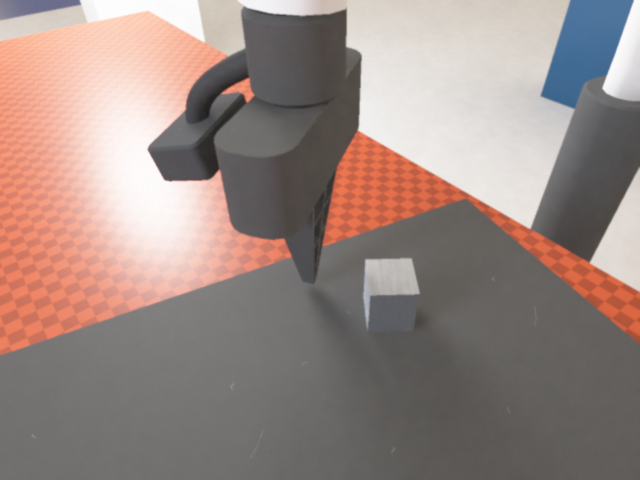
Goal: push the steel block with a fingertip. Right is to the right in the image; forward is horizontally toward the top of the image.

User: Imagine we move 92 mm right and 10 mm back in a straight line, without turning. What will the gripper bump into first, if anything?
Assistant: The steel block
